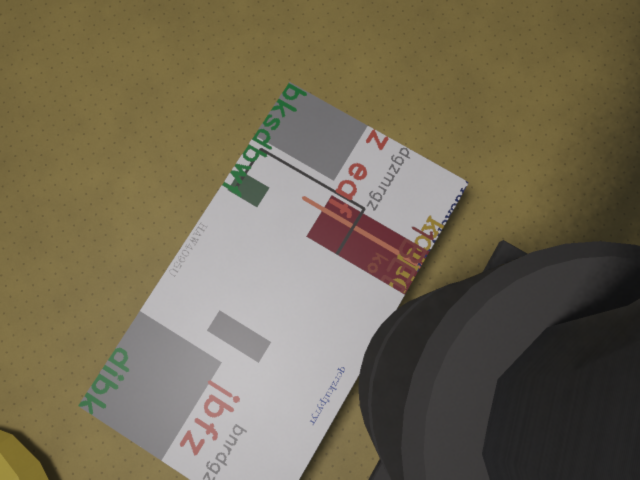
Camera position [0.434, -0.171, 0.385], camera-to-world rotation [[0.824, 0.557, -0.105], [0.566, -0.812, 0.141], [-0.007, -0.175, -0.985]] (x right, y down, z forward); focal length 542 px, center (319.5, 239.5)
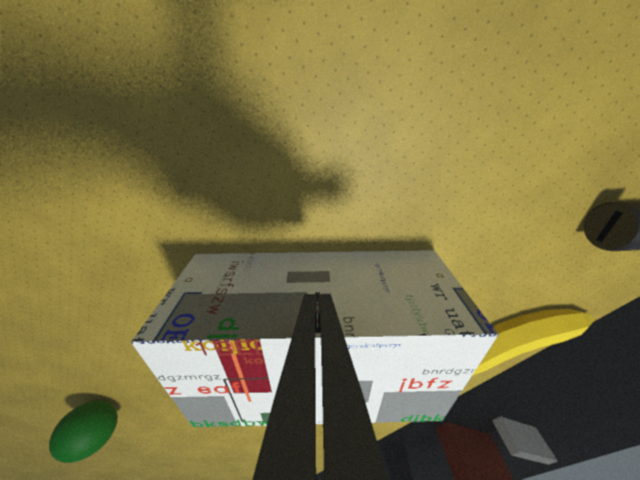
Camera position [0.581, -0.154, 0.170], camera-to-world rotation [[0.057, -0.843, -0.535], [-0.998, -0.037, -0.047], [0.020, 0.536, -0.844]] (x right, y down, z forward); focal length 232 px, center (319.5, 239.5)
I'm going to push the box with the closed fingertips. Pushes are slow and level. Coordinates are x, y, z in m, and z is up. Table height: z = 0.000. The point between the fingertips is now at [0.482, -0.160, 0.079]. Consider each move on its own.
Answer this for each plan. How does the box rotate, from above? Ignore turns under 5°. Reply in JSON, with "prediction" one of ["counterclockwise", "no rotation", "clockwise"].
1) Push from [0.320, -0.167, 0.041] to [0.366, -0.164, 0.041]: {"prediction": "no rotation"}
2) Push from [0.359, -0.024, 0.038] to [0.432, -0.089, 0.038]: {"prediction": "clockwise"}
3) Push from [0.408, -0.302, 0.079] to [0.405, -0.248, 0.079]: {"prediction": "no rotation"}
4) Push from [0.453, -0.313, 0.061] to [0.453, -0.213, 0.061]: {"prediction": "counterclockwise"}
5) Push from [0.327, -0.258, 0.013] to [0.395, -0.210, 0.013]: {"prediction": "counterclockwise"}
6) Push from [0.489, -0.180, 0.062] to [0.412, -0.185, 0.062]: {"prediction": "clockwise"}
